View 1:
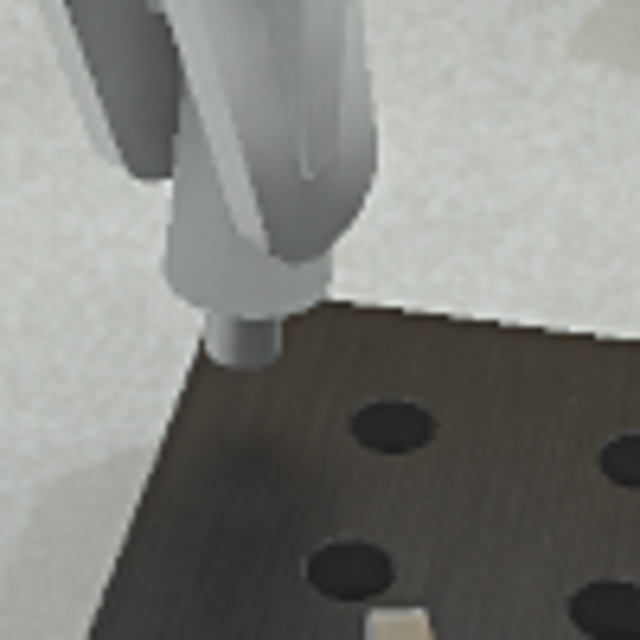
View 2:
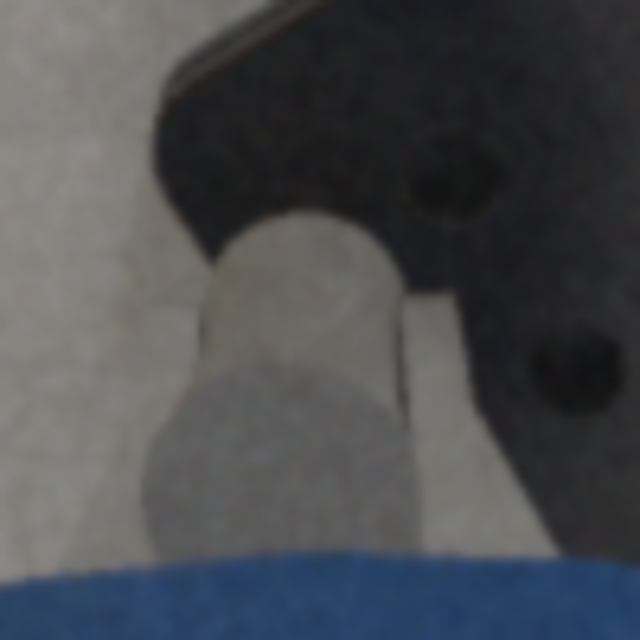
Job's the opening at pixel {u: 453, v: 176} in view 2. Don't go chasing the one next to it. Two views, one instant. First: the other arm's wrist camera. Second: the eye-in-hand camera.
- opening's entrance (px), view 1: (392, 424)
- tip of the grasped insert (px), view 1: (242, 349)
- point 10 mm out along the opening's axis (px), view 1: (395, 323)
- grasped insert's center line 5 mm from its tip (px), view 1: (246, 293)
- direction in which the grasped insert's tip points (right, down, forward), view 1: [-0.04, 0.82, 0.58]
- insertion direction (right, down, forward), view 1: [0.02, 0.75, 0.66]
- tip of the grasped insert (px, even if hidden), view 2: (307, 296)
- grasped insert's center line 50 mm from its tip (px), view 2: (282, 486)
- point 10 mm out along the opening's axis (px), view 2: (464, 216)
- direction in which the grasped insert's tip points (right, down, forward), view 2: [0.02, -0.11, 0.99]
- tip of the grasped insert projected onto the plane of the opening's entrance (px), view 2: (306, 271)
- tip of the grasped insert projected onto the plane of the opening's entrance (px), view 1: (243, 405)
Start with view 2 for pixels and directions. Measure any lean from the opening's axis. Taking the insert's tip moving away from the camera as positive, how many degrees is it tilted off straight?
7°
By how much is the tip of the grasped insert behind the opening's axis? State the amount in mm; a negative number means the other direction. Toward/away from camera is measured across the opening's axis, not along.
+5.0
